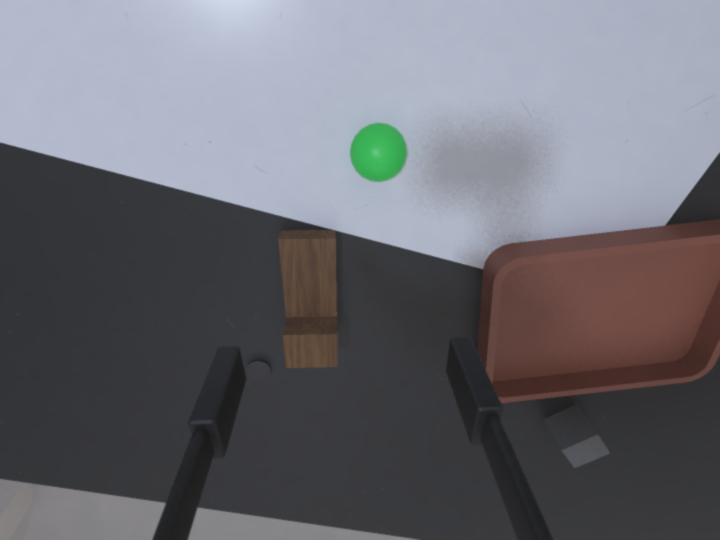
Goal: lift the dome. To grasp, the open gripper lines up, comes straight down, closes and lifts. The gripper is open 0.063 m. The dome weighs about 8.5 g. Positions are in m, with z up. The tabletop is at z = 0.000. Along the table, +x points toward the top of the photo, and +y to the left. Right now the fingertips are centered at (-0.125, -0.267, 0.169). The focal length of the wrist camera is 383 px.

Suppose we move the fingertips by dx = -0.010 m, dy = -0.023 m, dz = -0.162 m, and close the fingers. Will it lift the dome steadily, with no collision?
No.

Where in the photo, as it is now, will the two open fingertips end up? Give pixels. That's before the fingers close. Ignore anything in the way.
(328, 205) and (419, 203)

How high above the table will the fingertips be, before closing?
0.007 m

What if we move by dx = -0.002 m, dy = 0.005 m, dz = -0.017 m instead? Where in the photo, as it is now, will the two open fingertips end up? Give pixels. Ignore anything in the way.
(241, 331) and (421, 324)

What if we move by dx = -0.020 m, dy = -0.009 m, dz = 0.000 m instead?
(281, 407) and (468, 399)

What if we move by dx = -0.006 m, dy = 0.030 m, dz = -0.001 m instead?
(149, 378) and (351, 370)

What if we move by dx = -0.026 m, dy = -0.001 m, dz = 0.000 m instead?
(259, 419) and (442, 411)

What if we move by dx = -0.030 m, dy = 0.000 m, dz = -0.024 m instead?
(267, 377) and (424, 370)

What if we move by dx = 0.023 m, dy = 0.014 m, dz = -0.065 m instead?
(233, 214) and (382, 211)

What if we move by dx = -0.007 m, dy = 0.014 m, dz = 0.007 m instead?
(196, 400) and (406, 391)
